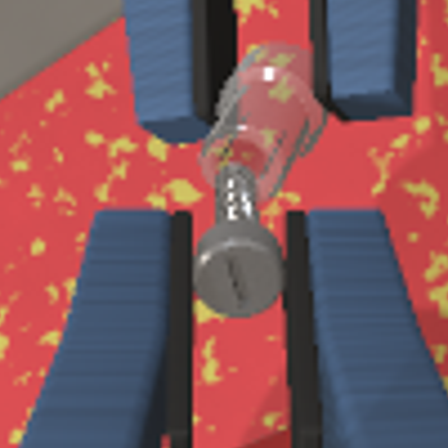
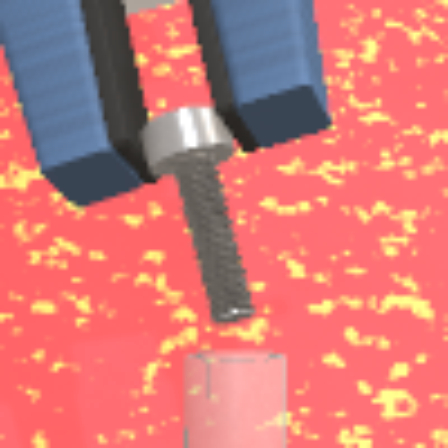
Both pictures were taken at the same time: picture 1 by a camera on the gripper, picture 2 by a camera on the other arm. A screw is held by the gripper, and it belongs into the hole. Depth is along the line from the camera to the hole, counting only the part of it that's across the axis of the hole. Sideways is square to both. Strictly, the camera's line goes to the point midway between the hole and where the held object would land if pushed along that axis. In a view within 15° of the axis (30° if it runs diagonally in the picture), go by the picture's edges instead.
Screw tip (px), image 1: (235, 181)
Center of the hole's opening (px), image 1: (242, 166)
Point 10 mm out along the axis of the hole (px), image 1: (220, 205)
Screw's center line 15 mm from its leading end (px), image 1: (237, 245)
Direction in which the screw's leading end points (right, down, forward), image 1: [0.01, -0.48, 0.87]
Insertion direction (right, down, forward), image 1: [0.27, -0.46, 0.84]
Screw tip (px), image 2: (234, 318)
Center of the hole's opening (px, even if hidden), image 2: (236, 355)
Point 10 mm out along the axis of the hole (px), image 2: (236, 260)
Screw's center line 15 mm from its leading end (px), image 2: (199, 184)
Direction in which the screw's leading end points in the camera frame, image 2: [0.25, 0.97, -0.07]
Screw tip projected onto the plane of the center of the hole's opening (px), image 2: (234, 355)
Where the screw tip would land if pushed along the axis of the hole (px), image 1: (243, 166)

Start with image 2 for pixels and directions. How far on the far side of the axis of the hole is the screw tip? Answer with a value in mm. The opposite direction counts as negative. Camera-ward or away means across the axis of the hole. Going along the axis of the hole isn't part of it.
0

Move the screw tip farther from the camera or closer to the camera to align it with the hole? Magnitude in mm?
0 mm
